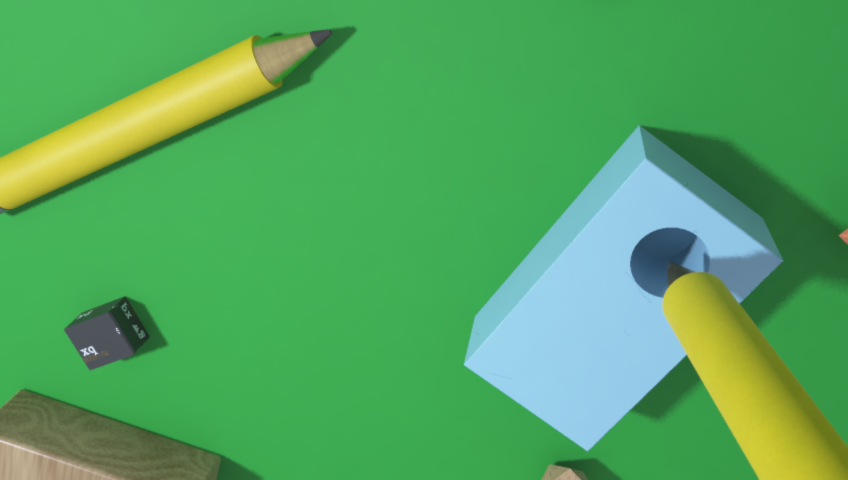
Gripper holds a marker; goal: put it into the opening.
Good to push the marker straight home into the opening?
Not yet. Swing the marker's tail end 11 degrees left and 4 degrees toward the camera, pivoting on its leading end. Then guide it straight in.
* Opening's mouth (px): (669, 263)
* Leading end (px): (670, 264)
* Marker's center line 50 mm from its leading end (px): (736, 363)
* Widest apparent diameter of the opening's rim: 80 px
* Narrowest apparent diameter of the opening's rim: 70 px
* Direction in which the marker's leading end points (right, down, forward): [-0.03, -0.41, 0.91]
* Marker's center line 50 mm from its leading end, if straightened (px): (690, 359)
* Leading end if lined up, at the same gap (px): (670, 266)
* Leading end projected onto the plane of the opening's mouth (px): (669, 261)
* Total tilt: 11 degrees
